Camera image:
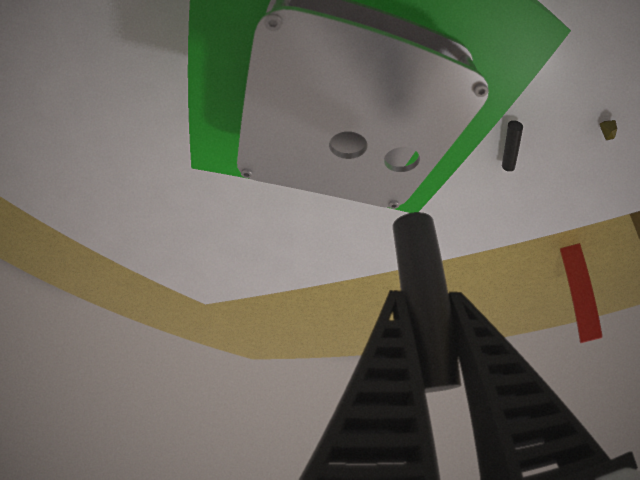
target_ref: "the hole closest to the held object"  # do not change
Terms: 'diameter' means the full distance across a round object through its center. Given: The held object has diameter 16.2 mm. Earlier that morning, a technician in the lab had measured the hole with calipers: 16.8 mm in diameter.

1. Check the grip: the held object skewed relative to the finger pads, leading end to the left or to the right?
left

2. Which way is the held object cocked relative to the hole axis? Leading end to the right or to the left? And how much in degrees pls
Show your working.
Leading end at (413, 224)
50 mm back along its center line: (432, 355)
If it were straight, that would be at (421, 357)
The difference has a component of 10.4 px to the right
At about 3.09 px/mm, that's 10.4 / 3.09 = 3.4 mm
Its back end leans asin(3.4 / 50) = 4° that way, so its leading end points to the left
Answer: 4° left

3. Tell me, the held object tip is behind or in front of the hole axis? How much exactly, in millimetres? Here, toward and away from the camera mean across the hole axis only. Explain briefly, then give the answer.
Leading end at (413, 224), hole at (402, 160)
Gap along the axis ≈ 37.2 mm
Pushed straight in, it lands at (404, 154)
Its miss has a component of 5.2 px toward the viewer
Scale that way ≈ 1.52 px/mm
Offset = 5.2 / 1.52 = 3.4 mm
Answer: 3.4 mm in front

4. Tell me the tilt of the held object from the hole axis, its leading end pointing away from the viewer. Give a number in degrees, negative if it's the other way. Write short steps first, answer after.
If it were straight, the held object would be seen about 58° from end-on
It's seen about 57° from end-on
Its back end leans 58 - 57 = 1° toward the viewer, so its leading end points away from the viewer
Answer: 1

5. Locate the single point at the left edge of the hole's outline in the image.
(384, 162)

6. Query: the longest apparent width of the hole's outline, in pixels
36

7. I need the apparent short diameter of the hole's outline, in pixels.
25

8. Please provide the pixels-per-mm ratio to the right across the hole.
2.2
